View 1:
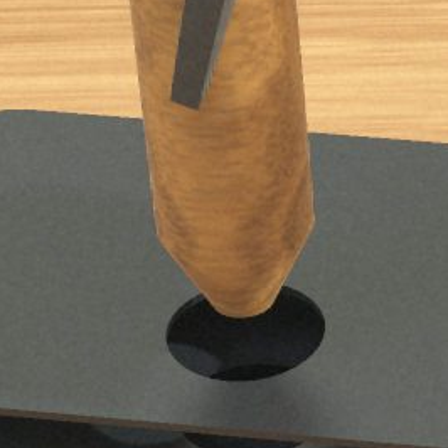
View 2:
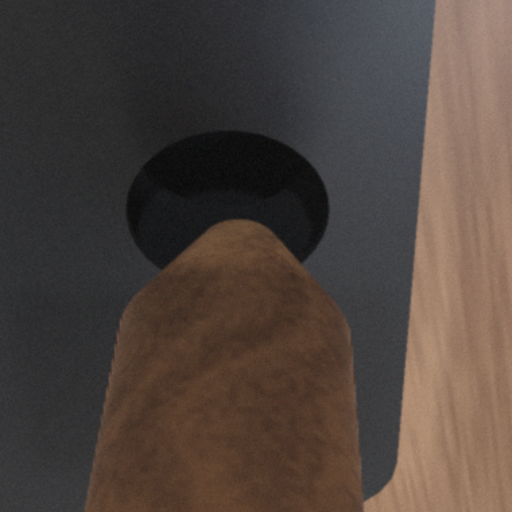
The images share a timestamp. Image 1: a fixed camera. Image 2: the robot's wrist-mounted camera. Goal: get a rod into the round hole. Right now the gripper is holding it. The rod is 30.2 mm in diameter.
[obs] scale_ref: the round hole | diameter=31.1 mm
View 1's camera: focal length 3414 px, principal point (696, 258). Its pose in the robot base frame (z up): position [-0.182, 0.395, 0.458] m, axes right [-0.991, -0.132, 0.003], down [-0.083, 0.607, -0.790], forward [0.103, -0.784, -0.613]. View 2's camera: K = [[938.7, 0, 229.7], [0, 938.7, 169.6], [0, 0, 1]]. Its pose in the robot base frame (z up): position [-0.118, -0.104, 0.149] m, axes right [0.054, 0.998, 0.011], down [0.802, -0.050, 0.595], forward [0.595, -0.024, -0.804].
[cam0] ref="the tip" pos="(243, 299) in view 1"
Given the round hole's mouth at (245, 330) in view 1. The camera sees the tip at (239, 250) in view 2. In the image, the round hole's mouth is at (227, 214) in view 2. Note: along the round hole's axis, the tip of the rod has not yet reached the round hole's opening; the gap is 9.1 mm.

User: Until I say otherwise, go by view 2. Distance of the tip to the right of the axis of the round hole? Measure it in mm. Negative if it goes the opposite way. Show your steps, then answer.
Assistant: Tip at (239, 250), round hole at (227, 214)
Gap along the axis ≈ 9.1 mm
Pushed straight in, it lands at (238, 210)
Its miss has a component of 10.8 px right
Scale that way ≈ 6.54 px/mm
Offset = 10.8 / 6.54 = 1.7 mm
So: +1.7

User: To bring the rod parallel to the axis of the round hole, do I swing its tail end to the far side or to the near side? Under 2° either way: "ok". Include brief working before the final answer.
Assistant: Tip at (239, 250)
30 mm back along its center line: (229, 421)
If it were straight, that would be at (244, 417)
The difference has a component of 3.4 px to the far side
At about 5.41 px/mm, that's 3.4 / 5.41 = 0.6 mm
Its tail end leans asin(0.6 / 30) = 1° that way, so its tip points to the near side
So: ok

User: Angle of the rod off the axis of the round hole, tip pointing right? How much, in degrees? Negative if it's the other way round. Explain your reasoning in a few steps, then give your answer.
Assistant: Tip at (239, 250)
30 mm back along its center line: (229, 421)
If it were straight, that would be at (244, 417)
The difference has a component of 14.6 px left
At about 8.38 px/mm, that's 14.6 / 8.38 = 1.7 mm
Its tail end leans asin(1.7 / 30) = 3° that way, so its tip points right
So: +3

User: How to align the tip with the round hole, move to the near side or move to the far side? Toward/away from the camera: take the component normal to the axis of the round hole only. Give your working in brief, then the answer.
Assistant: View 2: tip at (239, 250), round hole at (227, 214)
View 1: tip at (243, 299), round hole at (245, 330)
Let g be the gap along the axis, d the offset away from view 2's camera, and s the offset to the right in view 2
s ≈ 1.7 mm
In view 2 it looks 5.2 mm out along the axis: 0.63 g + 0.77 d - 0.01 s = 5.2
In view 1 it looks 0.2 mm across the axis (right is positive): -0.94 d - 0.33 s = 0.2
Solving: g = 9.3 mm, d = -0.8 mm
So: Far side
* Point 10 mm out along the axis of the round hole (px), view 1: (241, 290)
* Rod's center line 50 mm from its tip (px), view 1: (221, 78)
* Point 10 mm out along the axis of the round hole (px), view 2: (228, 258)
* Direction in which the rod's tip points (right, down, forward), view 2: [0.05, -0.61, 0.79]
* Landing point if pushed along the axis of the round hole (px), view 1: (247, 336)

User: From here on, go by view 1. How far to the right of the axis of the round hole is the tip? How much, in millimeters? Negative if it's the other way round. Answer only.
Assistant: +0.2

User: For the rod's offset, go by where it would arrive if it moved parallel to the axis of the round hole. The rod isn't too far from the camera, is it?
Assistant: No, it isn't.

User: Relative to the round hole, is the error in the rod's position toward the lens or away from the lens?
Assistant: Toward the lens
